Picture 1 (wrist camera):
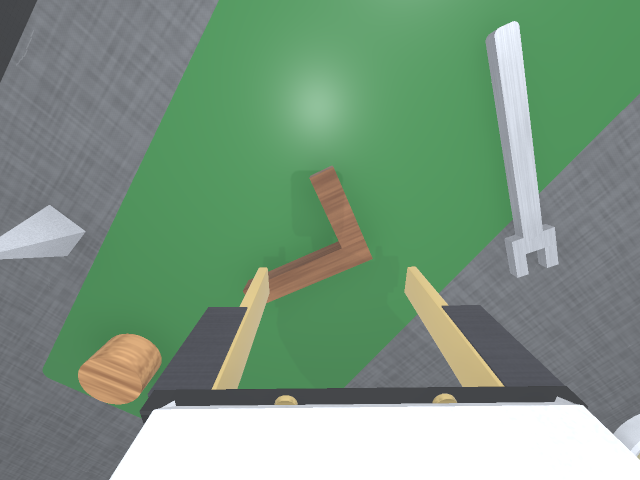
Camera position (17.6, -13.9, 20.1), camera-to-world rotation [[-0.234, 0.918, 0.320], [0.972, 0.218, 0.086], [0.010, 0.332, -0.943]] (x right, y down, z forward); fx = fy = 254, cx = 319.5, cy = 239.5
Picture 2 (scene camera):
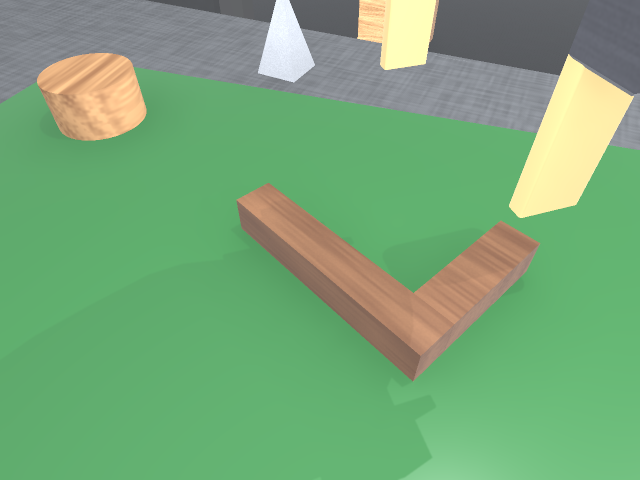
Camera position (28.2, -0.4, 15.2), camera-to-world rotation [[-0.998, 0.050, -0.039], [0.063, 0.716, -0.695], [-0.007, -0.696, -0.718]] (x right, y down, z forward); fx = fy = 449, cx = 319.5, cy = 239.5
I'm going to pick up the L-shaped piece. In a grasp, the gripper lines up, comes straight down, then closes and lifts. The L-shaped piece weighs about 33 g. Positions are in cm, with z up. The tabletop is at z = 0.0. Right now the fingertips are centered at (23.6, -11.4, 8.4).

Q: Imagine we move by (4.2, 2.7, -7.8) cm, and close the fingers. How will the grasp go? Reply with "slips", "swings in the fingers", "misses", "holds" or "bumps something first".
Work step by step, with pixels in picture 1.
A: Open fingertips: (307, 285) and (388, 284)
Their height above the table: 0.6 cm
Way in: a finger hits the L-shaped piece at (305, 284).
Answer: bumps something first
